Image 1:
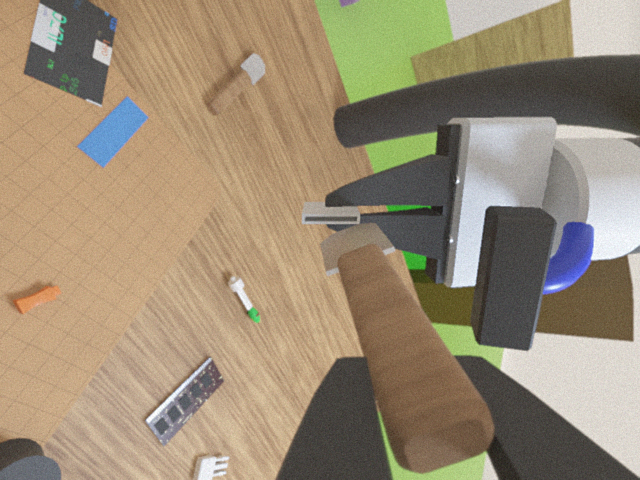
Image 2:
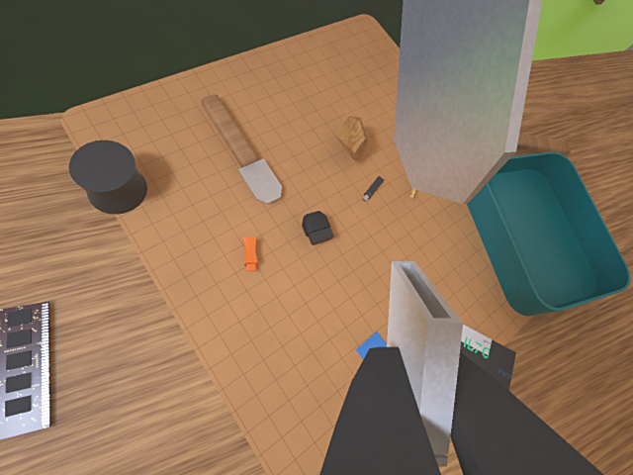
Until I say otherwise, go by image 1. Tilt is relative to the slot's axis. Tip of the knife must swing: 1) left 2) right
2
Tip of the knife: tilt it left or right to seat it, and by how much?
Right by 4°
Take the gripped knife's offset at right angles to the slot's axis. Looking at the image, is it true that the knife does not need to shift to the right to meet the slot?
Yes
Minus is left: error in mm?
6.2 mm
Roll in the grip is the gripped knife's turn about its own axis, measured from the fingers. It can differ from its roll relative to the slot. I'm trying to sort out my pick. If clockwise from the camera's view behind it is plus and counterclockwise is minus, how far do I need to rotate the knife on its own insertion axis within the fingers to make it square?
20°
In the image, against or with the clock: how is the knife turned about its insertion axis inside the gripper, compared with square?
against the clock
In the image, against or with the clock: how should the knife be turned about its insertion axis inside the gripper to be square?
with the clock
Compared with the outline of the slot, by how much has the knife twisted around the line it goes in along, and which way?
Anticlockwise, 21°.
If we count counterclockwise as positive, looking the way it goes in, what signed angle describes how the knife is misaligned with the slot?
21°
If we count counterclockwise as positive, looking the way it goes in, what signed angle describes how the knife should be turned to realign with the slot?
-21°
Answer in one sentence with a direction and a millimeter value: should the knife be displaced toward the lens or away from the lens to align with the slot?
It should be displaced 1.3 mm toward the lens.
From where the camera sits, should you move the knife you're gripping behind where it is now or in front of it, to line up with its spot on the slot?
In front
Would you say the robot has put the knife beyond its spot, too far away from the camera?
Yes
